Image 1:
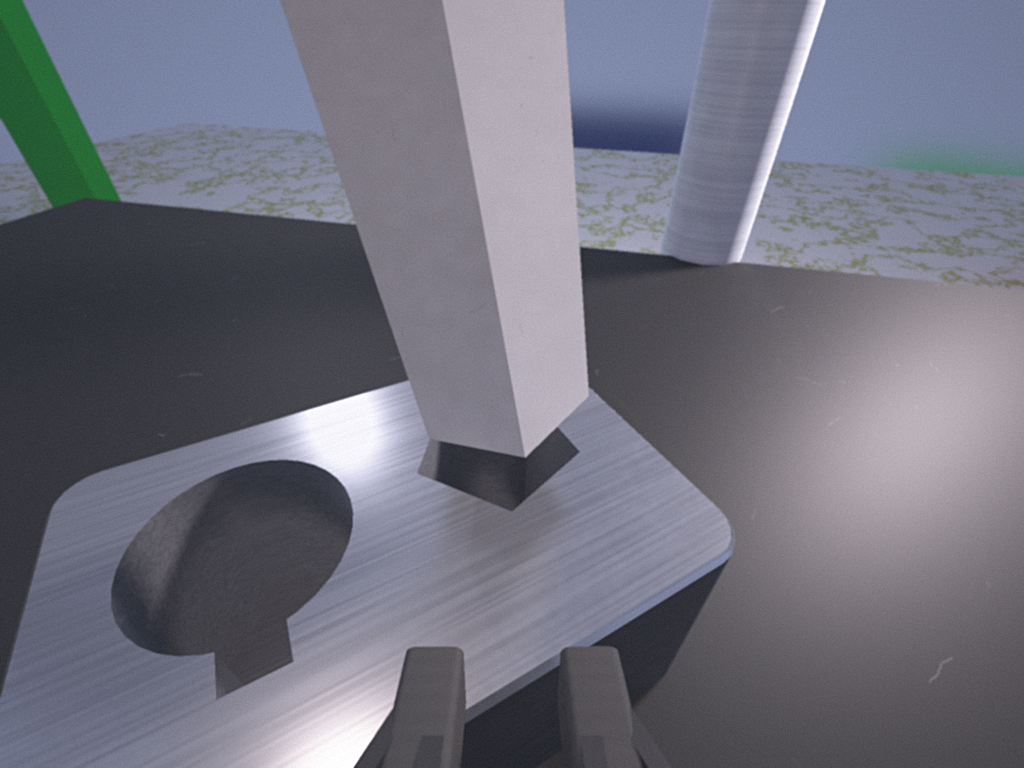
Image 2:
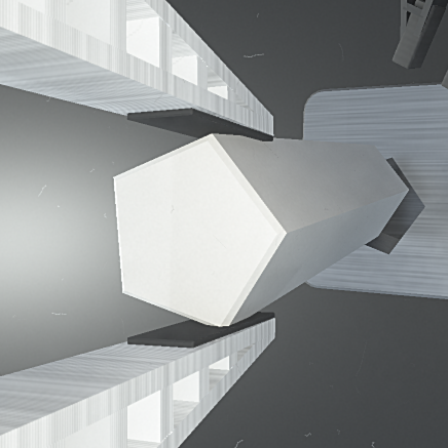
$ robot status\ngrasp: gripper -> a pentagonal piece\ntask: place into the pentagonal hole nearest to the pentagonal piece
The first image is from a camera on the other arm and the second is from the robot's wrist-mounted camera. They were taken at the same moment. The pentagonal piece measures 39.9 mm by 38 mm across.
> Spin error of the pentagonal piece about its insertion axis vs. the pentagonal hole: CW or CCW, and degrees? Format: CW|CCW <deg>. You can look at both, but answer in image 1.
CCW 3

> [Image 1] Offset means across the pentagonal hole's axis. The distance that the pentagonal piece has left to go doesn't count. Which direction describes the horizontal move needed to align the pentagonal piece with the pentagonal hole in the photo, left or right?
Left

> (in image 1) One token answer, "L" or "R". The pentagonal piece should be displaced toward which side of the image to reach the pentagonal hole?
L

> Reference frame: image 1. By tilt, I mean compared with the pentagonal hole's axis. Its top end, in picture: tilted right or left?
left

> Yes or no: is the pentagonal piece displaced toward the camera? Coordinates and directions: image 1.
Yes

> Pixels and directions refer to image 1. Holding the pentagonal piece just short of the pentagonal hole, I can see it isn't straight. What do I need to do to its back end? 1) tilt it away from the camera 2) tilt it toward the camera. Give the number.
2
